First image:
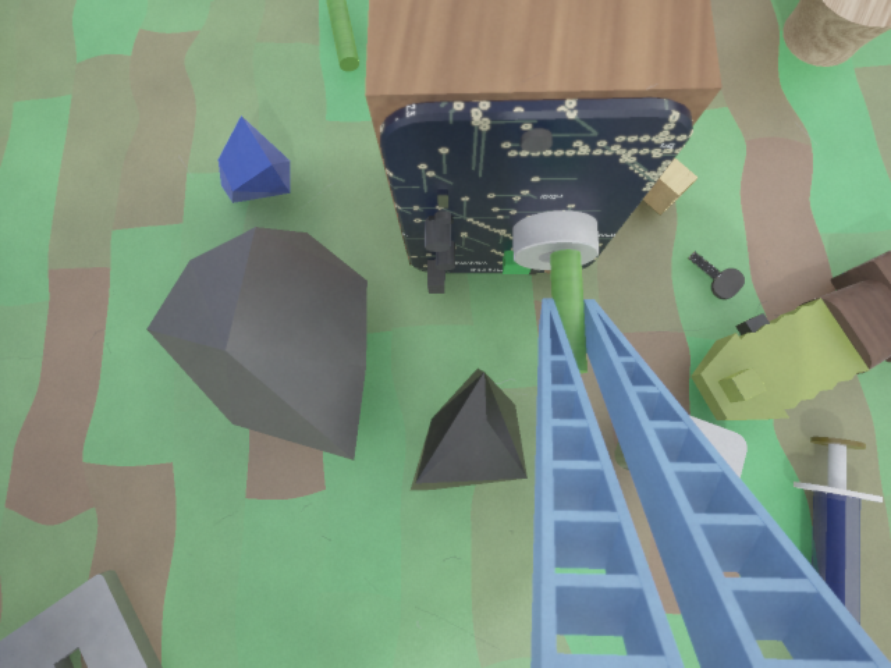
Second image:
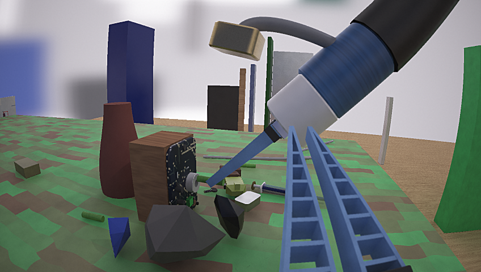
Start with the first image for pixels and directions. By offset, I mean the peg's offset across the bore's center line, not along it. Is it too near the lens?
Yes

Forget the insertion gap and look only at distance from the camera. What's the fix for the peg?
Move it away from the camera.

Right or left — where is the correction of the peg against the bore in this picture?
Left

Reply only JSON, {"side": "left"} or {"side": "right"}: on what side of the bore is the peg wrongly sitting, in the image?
{"side": "right"}

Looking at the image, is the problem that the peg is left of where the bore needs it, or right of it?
It's right of it.
